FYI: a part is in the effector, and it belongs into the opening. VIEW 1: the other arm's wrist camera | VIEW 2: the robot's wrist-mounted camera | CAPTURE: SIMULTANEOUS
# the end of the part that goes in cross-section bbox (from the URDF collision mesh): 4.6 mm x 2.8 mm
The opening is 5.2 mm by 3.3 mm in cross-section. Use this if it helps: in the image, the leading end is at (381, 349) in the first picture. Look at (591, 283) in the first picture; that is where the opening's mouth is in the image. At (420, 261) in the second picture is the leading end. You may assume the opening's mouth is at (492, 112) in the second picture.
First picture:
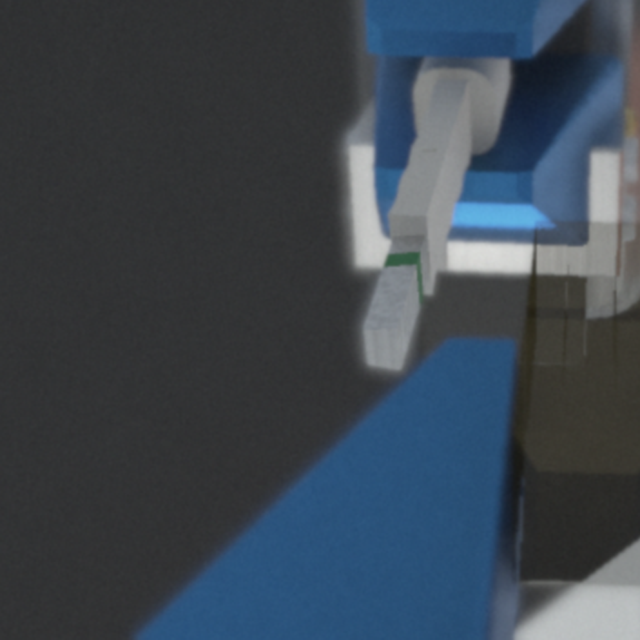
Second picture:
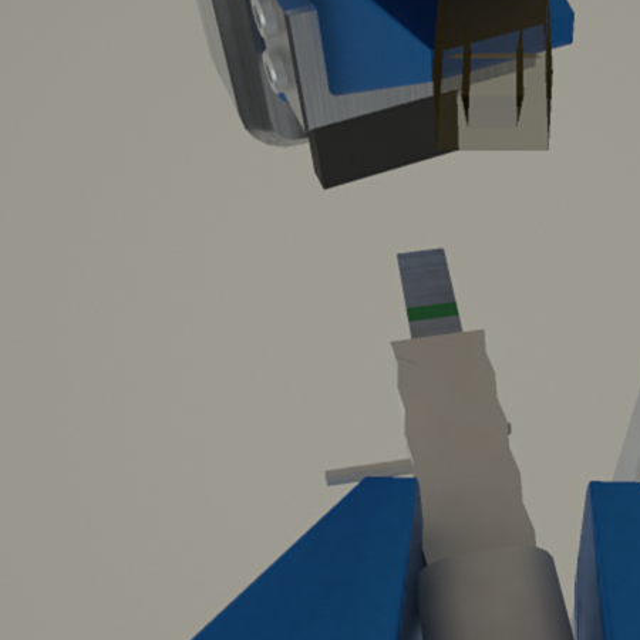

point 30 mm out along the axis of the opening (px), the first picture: (594, 137)
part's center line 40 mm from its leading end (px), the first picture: (462, 90)
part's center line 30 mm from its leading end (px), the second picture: (472, 518)
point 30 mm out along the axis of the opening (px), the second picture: (487, 391)
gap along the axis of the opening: 1.7 mm
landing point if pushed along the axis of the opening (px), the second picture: (421, 249)
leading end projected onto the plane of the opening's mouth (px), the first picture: (377, 360)
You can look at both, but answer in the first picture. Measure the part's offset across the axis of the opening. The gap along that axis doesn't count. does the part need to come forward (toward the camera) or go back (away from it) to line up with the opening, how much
forward, 9.5 mm
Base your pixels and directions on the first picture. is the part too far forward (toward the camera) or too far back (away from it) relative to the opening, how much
too far back, 9.5 mm
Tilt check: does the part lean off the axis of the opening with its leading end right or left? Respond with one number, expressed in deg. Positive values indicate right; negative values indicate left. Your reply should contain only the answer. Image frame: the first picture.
-1
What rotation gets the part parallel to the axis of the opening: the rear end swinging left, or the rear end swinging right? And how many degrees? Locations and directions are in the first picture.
left, 1°
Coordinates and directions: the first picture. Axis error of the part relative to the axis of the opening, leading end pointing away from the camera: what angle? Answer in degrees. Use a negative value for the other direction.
+11
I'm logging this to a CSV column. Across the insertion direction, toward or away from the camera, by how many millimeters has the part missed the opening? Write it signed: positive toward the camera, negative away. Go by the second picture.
-16.3
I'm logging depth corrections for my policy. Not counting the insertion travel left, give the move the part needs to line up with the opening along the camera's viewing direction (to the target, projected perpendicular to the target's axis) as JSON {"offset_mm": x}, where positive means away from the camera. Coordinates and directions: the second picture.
{"offset_mm": -16.3}
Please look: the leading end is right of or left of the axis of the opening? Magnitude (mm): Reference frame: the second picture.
left, 5.7 mm
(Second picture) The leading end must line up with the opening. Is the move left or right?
right
